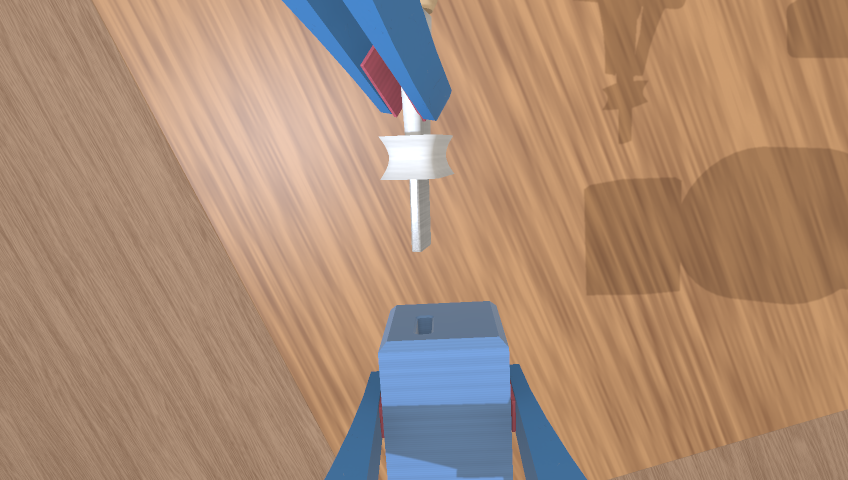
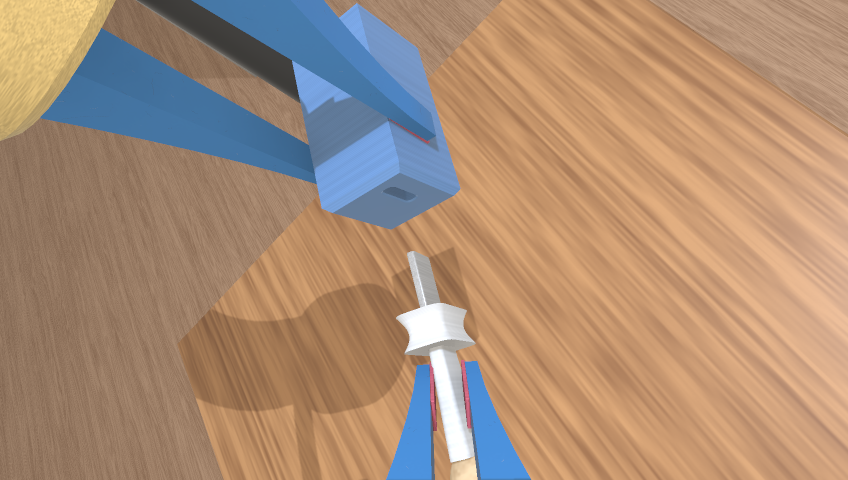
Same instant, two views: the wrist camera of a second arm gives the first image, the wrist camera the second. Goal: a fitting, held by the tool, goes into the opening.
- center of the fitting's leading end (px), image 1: (421, 248)
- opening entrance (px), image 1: (424, 324)
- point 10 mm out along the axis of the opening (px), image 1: (422, 290)
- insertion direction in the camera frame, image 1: [0.06, 0.98, 0.19]
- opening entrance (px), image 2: (400, 195)
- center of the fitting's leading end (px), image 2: (417, 255)
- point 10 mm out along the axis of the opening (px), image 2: (407, 221)
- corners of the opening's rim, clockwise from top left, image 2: (381, 192), (391, 186), (418, 197), (408, 202)
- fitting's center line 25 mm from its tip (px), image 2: (436, 329)
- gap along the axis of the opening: 21.9 mm
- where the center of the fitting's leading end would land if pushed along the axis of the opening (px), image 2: (402, 197)
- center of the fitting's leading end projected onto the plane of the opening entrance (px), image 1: (426, 321)
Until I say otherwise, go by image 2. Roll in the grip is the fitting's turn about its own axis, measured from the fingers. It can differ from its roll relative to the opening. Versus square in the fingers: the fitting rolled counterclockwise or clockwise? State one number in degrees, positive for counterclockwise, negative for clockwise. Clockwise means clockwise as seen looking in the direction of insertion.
22
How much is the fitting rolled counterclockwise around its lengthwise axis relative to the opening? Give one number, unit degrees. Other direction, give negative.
-12
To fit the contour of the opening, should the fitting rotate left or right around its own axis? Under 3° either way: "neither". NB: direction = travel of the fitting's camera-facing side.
left
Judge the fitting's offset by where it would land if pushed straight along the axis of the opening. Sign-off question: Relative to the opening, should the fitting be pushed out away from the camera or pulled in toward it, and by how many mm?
In toward the camera, 2.0 mm
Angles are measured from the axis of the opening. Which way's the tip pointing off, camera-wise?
Toward the camera.
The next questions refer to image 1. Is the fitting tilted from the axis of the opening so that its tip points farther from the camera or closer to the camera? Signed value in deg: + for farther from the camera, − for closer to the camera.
-1
